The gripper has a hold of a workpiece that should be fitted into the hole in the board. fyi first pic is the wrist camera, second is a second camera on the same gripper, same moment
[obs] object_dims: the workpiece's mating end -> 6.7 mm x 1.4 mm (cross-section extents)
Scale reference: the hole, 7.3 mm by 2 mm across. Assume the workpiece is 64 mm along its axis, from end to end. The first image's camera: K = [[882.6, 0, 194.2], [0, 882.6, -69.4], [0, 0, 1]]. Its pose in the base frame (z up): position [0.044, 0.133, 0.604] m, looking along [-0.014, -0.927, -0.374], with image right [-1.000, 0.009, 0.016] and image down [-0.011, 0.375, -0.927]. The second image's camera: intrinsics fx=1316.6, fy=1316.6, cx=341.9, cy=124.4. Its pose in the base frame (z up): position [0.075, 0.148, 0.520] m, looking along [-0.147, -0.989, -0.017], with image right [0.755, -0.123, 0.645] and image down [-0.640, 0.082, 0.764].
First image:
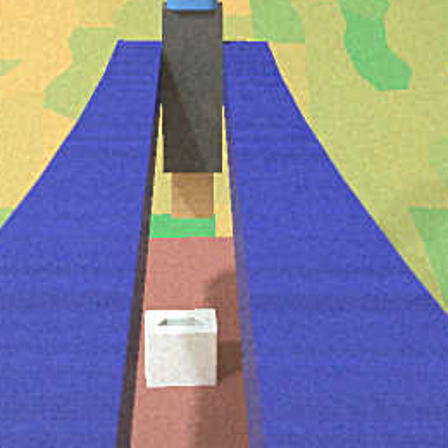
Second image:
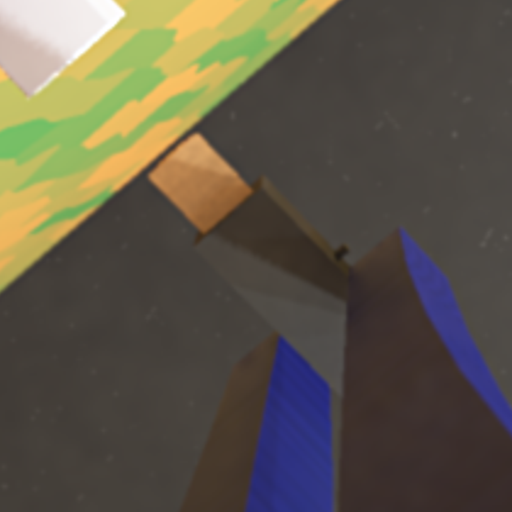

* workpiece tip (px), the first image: (192, 216)
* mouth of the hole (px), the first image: (181, 321)
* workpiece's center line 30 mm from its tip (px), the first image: (192, 33)
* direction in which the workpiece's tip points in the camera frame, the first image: [0.00, 0.99, 0.15]
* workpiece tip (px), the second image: (172, 152)
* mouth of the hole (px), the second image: (76, 55)
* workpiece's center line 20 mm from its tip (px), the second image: (307, 291)
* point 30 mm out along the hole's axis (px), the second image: (293, 289)
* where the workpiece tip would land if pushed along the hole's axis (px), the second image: (81, 54)
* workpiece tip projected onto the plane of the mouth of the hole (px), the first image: (191, 289)

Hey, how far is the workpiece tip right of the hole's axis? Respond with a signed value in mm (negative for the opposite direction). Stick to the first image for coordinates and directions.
1.7

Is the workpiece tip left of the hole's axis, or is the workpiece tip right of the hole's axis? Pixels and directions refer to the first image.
right

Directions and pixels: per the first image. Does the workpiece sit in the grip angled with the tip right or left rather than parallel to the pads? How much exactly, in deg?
0 degrees

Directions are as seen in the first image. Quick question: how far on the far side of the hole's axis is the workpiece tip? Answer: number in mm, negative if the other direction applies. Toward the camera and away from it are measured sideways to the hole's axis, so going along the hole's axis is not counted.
7.9

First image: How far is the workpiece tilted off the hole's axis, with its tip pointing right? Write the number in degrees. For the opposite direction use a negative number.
0

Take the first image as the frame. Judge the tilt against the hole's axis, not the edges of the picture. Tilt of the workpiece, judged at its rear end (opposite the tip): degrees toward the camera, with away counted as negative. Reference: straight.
-4°

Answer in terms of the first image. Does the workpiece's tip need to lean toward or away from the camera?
It needs to lean away from the camera.

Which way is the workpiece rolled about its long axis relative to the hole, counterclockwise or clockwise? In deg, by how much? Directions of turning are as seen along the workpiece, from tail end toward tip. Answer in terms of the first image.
clockwise, 3 degrees

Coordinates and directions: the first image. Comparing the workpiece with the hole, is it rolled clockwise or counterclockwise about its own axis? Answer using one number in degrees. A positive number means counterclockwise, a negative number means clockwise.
-3

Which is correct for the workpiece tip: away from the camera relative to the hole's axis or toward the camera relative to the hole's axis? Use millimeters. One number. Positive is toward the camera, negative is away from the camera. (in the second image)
-8.1

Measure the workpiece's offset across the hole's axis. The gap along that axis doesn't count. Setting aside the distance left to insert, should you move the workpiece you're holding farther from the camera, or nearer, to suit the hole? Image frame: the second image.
Nearer
